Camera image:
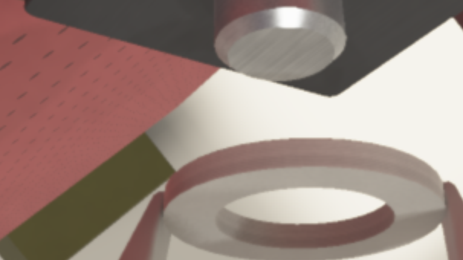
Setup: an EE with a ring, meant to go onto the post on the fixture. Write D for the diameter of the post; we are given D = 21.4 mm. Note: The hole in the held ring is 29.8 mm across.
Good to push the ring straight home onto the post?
No. Tilt the ring's back end 3 degrees to the right, pivoting on its leading end. Shift the ring 15.7 mm toward the viewer. Then guide it straight on.

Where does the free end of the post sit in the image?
[281, 55]

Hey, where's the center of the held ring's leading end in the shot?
[304, 194]

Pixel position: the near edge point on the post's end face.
[279, 26]

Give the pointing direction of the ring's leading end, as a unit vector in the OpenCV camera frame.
[-0.03, -0.88, 0.47]

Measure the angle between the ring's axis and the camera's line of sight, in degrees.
69 degrees

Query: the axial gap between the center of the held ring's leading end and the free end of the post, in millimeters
18.1 mm

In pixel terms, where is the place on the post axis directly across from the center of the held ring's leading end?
[288, 157]

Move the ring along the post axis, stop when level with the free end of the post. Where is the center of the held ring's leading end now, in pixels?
[297, 98]
